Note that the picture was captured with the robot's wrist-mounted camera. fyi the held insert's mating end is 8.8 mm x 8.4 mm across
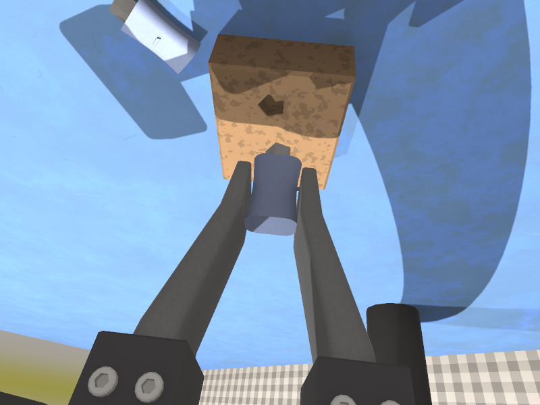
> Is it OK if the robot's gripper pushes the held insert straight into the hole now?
No. Tilt the held insert's tail end 3° farther from the camera, pivoting on its leading end. Shift the held insert 4.8 mm left and 1.7 mm farther from the camera. Then push it straight in.

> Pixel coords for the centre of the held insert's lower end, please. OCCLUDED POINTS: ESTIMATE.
(279, 151)

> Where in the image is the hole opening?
(272, 106)

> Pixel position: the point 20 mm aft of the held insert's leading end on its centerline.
(273, 197)

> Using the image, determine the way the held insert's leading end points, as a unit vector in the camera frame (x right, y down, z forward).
[0.09, -0.80, 0.60]

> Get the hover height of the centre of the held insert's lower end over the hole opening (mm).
24.7

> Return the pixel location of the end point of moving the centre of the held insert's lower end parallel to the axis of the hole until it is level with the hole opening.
(284, 104)

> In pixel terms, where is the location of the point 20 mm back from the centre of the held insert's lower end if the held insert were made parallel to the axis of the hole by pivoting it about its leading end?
(273, 198)
